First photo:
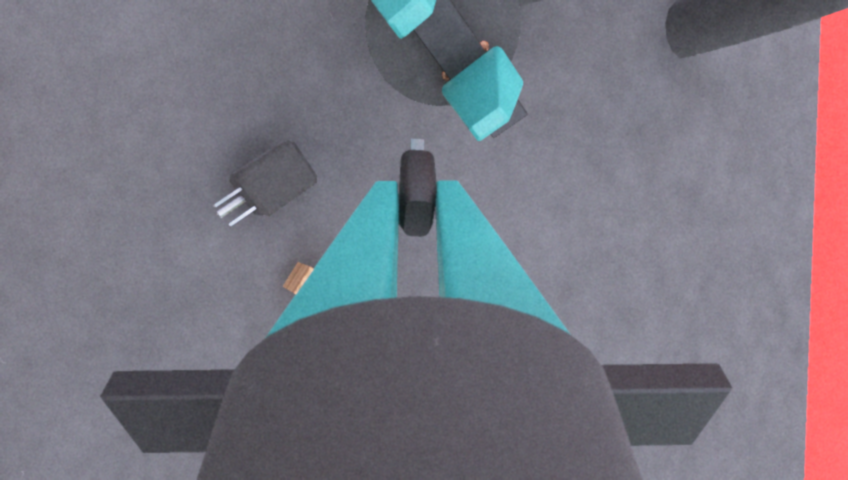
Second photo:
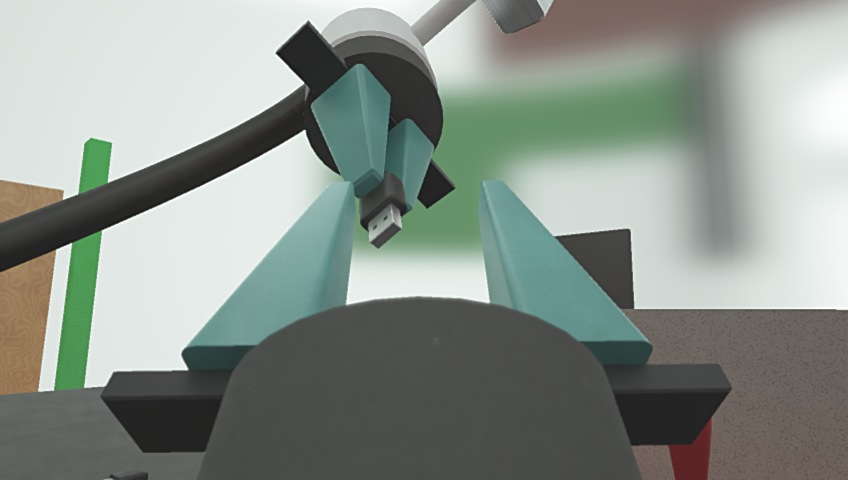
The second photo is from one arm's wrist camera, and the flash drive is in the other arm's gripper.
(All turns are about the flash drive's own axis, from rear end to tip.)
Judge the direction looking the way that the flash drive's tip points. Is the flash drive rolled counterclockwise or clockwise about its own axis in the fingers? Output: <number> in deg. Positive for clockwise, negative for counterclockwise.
5
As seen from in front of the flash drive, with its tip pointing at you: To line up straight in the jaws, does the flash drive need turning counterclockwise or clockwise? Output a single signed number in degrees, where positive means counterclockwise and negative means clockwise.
-5
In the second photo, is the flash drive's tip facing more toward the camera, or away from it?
toward
